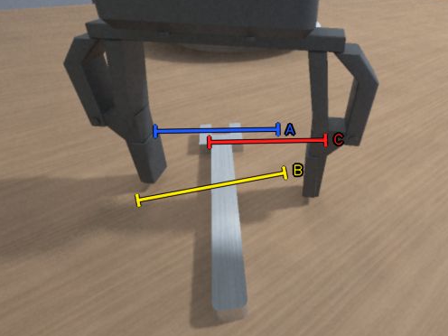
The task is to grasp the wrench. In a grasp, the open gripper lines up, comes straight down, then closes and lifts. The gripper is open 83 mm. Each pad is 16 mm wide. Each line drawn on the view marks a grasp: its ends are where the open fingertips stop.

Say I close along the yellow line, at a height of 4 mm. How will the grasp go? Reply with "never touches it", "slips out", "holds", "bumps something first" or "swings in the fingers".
holds
